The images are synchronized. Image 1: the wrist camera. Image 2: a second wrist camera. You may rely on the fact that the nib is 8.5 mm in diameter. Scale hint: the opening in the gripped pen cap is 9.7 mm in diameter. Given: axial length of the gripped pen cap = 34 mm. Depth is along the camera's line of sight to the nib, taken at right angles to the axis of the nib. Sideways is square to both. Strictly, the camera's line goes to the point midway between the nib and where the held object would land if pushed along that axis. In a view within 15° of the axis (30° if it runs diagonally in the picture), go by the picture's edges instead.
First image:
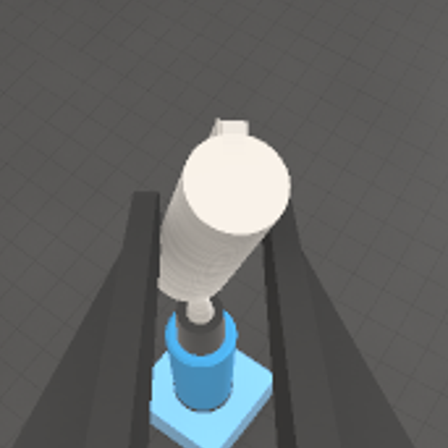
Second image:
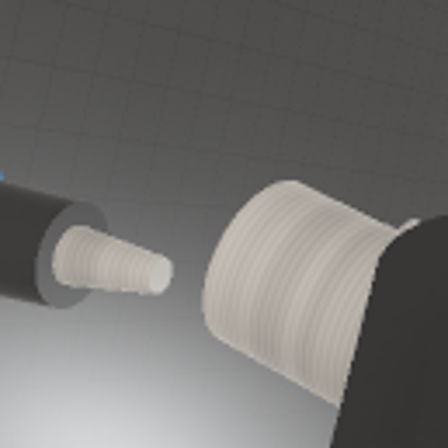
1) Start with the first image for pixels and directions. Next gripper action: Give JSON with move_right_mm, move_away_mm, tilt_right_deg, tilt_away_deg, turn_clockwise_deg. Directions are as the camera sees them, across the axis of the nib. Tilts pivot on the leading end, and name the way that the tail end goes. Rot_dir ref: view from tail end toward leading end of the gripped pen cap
{"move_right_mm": 1.2, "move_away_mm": -2.4, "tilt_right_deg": -9, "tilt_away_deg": 8, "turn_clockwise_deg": 0}
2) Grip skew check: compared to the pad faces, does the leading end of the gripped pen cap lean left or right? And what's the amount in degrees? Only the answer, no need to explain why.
left, 10 deg
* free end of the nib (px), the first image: (199, 295)
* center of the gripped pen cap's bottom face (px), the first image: (189, 264)
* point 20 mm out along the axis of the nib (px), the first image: (197, 243)
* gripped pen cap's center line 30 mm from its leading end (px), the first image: (229, 196)
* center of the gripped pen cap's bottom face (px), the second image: (258, 258)
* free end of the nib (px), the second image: (160, 275)
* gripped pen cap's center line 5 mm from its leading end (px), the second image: (314, 288)
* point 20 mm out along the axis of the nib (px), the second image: (408, 334)
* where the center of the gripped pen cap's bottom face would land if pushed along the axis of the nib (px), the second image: (177, 240)
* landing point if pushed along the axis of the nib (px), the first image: (190, 281)
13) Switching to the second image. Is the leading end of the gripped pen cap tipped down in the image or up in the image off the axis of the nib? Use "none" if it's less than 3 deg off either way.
up
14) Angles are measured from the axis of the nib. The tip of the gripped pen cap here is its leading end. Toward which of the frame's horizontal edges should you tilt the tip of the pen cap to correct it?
Toward the bottom edge
